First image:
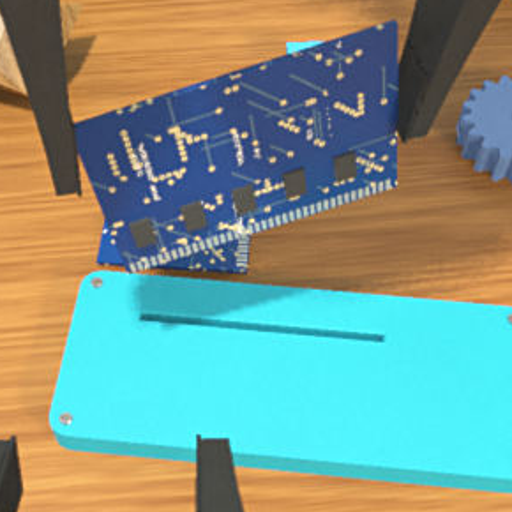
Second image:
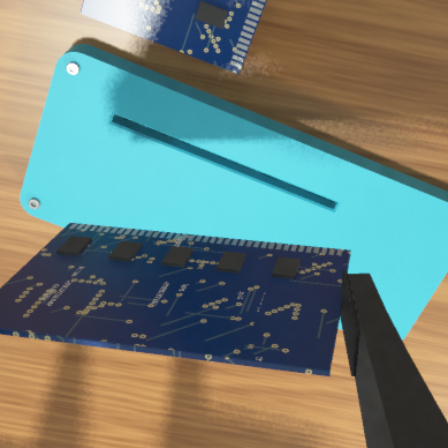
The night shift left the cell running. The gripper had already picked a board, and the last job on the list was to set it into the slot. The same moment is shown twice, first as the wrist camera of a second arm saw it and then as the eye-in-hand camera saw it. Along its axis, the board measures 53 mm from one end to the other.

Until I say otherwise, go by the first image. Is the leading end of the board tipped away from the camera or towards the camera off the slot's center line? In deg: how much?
towards, 1 deg
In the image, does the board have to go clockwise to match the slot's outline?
Yes.
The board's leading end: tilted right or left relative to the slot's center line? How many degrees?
right, 9 deg
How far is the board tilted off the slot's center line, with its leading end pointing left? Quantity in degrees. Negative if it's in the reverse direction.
-9
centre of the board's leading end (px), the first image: (262,228)
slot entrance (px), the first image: (260,326)
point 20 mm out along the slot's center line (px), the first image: (263,289)
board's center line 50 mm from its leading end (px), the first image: (234,85)
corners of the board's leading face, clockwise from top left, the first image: (132,268), (389,185), (391,188), (134,273)
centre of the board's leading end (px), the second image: (205,238)
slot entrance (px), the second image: (226,163)
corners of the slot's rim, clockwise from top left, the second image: (115,115), (336,202), (332,209), (112,122)
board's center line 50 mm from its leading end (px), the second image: (143,340)
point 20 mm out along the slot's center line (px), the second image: (221,189)
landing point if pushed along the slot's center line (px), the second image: (222,164)
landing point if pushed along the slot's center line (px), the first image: (257,328)
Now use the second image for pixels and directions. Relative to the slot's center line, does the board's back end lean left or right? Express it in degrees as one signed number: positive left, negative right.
9
